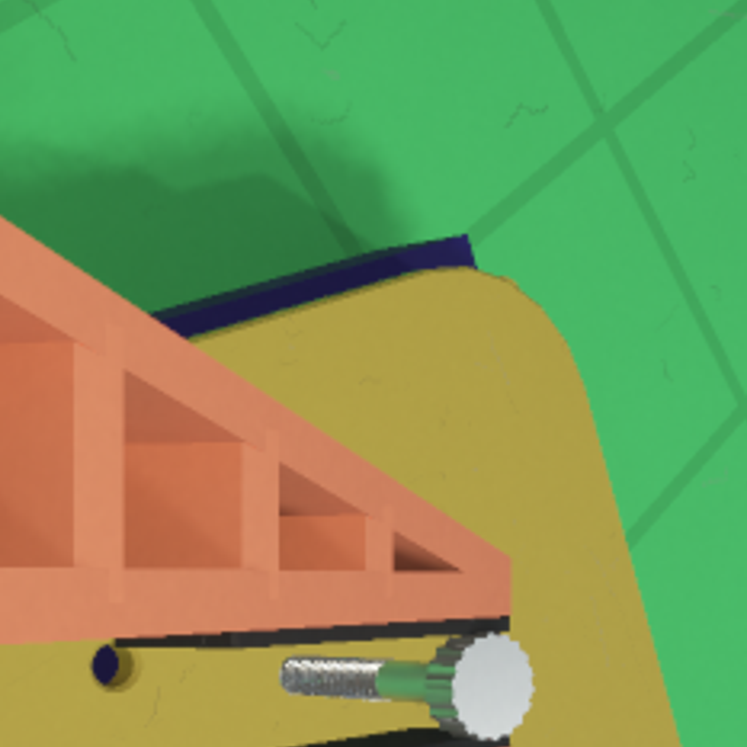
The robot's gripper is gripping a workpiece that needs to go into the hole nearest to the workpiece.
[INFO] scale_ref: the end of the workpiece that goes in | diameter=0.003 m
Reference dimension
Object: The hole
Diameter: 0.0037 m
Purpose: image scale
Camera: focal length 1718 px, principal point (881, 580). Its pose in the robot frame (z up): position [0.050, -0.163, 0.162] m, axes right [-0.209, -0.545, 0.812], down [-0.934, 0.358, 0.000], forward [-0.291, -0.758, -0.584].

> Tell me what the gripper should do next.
It's lined up and straight, so guide it straight in.
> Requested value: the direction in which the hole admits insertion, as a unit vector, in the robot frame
[0.00, 0.00, -1.00]
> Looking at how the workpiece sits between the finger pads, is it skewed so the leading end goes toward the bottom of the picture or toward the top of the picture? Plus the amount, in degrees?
0 deg
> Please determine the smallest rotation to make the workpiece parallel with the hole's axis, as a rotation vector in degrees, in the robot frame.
[0, 0, 0]
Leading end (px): (294, 674)
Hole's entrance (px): (116, 665)
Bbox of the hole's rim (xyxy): [94, 642, 137, 687]
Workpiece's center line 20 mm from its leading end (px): (477, 685)
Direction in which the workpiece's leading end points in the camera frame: [-0.81, -0.01, 0.58]
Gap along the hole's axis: 24.1 mm
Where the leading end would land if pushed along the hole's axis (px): (115, 665)
